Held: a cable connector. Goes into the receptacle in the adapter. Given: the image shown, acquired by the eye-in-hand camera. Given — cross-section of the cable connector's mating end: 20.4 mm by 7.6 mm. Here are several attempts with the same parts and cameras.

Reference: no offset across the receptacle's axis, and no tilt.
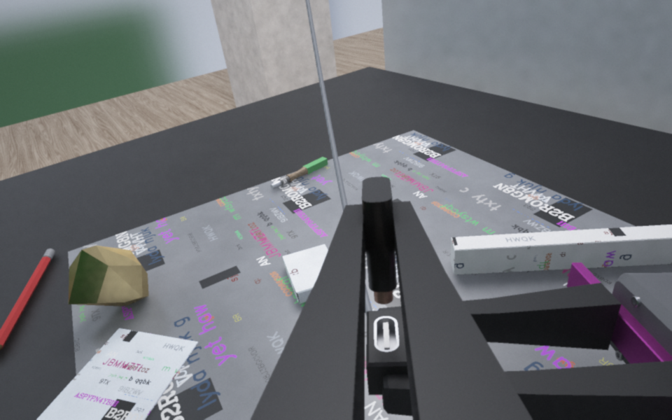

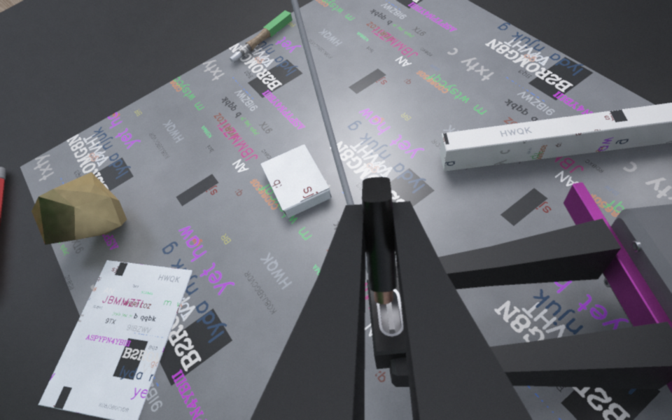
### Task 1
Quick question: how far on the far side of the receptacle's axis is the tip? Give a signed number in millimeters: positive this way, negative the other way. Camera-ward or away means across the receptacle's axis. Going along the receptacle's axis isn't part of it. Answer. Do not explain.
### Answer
3
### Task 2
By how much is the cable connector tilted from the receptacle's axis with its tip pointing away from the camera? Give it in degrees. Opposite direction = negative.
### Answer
-26.3
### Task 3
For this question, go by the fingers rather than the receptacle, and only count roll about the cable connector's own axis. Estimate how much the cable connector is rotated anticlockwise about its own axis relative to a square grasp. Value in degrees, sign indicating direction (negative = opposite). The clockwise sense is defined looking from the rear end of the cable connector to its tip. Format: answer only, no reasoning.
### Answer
0.0
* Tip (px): (383, 289)
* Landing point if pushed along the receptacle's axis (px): (385, 305)
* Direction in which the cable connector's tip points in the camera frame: [0.10, 0.92, 0.39]

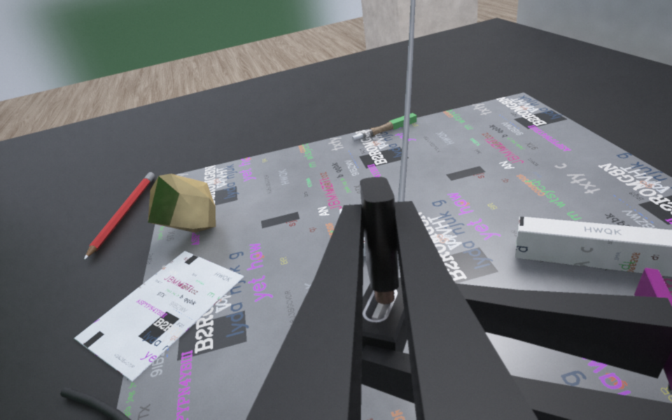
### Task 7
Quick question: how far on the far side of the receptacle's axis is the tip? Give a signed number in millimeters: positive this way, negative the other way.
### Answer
4
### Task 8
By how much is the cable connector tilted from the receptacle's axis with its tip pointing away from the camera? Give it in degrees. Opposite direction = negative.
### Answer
-4.1
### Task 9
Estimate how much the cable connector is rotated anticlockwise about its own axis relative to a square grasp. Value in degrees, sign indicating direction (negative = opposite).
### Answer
6.2
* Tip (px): (383, 289)
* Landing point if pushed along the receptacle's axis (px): (383, 296)
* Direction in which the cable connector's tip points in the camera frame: [0.10, 0.92, 0.39]

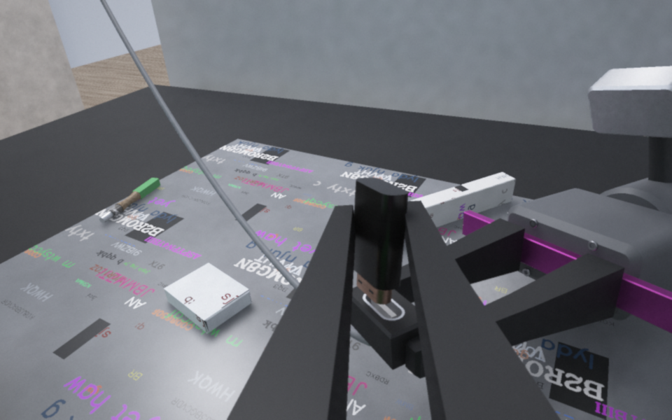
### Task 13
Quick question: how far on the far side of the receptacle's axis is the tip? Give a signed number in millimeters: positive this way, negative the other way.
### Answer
-2
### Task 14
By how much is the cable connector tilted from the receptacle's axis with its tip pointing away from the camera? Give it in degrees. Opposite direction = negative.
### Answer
-5.8
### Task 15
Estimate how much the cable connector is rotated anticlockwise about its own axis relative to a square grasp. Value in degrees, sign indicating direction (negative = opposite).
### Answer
30.0
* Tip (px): (373, 292)
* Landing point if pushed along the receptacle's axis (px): (374, 308)
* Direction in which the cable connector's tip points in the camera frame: [-0.04, 0.95, 0.30]

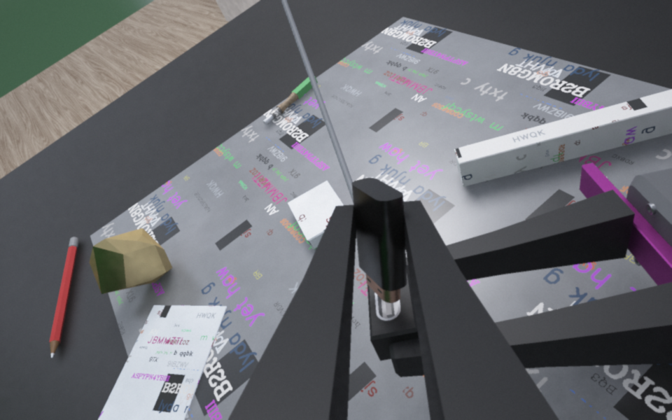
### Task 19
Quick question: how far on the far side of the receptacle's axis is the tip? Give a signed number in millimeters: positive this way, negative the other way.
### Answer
-2
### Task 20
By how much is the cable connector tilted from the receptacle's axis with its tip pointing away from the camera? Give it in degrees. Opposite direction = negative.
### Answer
-12.5
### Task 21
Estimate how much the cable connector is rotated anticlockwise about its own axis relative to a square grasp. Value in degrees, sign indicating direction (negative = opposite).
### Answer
27.9
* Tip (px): (383, 289)
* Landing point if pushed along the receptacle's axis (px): (387, 301)
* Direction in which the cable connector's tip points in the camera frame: [0.10, 0.92, 0.39]

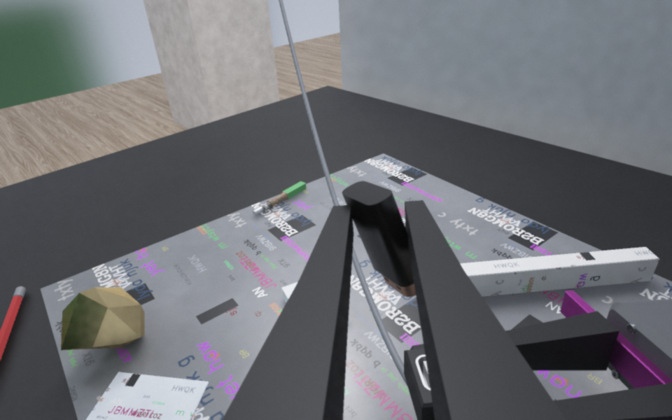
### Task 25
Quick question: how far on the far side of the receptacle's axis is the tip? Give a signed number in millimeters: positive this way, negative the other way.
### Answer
-6
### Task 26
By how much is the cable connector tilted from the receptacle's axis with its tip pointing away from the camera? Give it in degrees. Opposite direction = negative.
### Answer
5.7
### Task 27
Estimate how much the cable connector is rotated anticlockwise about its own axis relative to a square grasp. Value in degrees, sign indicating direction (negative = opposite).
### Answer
31.7
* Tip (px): (402, 285)
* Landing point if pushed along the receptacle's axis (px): (402, 379)
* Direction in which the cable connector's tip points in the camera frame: [0.36, 0.84, 0.40]

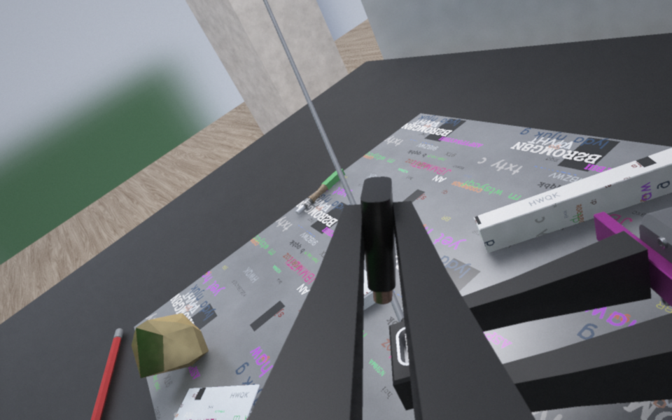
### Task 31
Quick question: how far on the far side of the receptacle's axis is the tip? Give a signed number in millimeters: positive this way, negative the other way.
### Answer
2
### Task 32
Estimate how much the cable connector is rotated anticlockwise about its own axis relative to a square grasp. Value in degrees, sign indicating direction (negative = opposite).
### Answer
-3.6
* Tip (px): (383, 289)
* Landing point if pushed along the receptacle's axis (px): (407, 341)
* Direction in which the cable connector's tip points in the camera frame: [0.10, 0.92, 0.39]

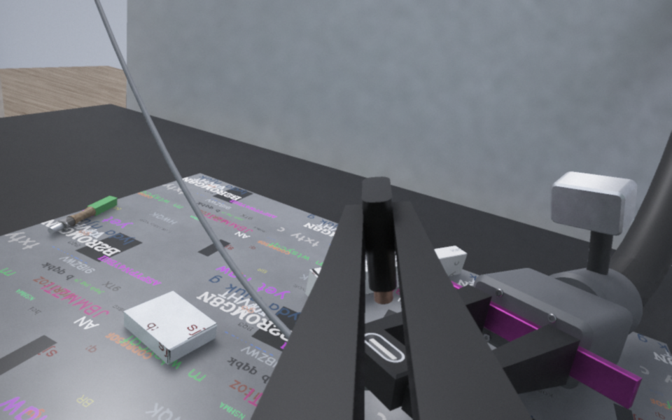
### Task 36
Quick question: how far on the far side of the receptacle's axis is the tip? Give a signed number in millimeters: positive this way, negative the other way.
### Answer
-4
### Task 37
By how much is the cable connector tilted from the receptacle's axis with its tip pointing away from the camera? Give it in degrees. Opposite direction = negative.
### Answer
9.9
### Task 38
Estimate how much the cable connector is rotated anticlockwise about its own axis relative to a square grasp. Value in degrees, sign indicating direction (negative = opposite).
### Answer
0.0
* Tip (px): (383, 289)
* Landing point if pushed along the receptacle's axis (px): (374, 351)
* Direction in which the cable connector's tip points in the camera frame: [0.10, 0.92, 0.39]
